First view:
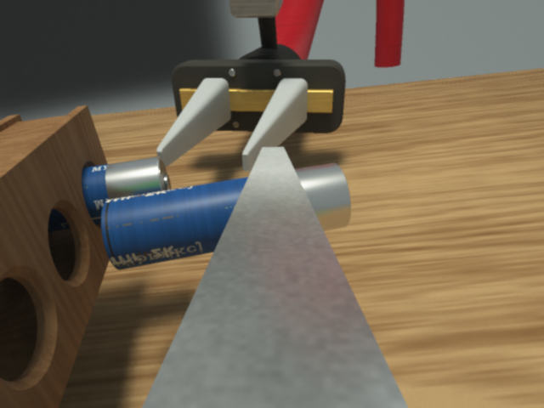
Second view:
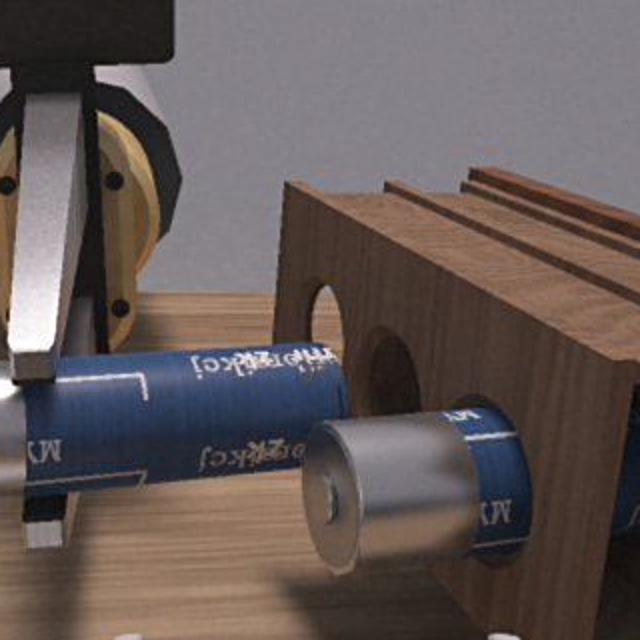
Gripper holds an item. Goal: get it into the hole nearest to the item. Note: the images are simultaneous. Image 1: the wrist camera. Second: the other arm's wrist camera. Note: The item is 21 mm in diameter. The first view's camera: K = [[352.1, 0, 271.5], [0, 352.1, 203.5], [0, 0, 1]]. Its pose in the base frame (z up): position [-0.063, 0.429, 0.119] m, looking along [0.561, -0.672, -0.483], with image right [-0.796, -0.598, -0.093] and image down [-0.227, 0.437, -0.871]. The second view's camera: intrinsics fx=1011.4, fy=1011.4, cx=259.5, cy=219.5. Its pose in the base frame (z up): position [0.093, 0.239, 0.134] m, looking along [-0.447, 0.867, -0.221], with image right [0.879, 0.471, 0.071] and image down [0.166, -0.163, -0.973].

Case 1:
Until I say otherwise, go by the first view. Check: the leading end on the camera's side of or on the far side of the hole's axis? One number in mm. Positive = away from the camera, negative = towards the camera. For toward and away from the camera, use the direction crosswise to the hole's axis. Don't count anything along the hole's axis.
0
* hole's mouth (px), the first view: [71, 242]
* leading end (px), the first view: [114, 235]
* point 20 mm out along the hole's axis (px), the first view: [141, 230]
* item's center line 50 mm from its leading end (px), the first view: [278, 205]
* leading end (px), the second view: [324, 403]
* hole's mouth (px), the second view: [386, 397]
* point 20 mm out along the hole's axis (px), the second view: [280, 405]
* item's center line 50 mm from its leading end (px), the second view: [30, 427]
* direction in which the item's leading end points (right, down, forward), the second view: [0.94, -0.01, 0.35]
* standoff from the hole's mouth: 12 mm
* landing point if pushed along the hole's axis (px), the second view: [386, 398]
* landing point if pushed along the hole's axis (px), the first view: [71, 242]
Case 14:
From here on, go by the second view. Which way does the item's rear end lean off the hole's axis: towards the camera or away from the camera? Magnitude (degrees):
0°
